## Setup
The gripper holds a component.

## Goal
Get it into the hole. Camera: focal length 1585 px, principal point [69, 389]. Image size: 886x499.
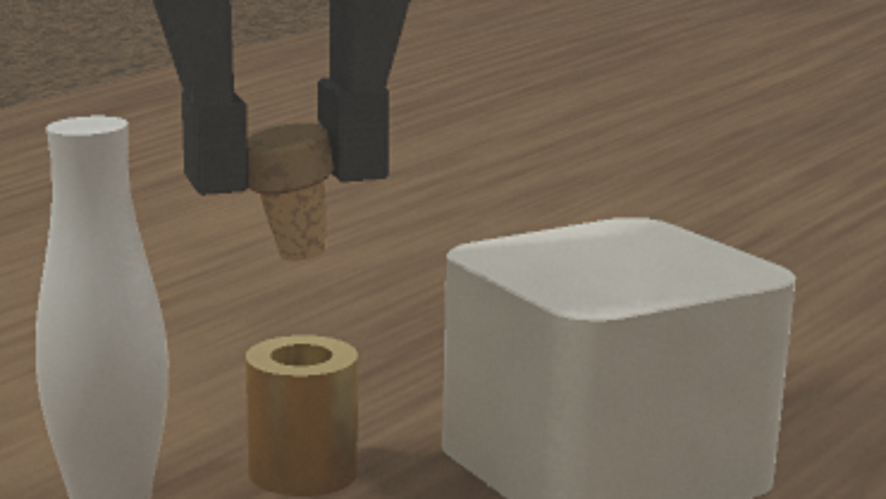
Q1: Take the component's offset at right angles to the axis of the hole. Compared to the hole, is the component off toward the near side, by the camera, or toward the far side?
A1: Toward the near side, 4 mm.

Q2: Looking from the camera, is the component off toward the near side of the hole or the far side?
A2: Near side

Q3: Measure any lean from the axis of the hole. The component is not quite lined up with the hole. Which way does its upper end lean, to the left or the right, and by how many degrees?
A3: To the left, 9°

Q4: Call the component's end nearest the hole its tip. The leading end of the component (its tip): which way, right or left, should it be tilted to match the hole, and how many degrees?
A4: Left, 9°

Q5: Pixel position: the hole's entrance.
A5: [301, 354]

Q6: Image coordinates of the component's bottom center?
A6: [303, 252]

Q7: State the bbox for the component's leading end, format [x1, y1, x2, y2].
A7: [280, 243, 326, 261]

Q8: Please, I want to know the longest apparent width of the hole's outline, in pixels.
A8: 62 px

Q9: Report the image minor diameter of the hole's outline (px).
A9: 22 px

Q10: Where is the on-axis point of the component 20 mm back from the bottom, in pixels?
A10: [286, 159]

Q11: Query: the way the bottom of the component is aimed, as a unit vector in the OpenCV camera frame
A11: [0.23, 0.89, 0.39]

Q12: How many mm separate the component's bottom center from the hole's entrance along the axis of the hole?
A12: 24 mm

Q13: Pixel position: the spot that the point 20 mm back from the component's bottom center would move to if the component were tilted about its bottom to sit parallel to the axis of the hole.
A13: [302, 156]

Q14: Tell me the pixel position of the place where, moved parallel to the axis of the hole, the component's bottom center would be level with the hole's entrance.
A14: [304, 362]
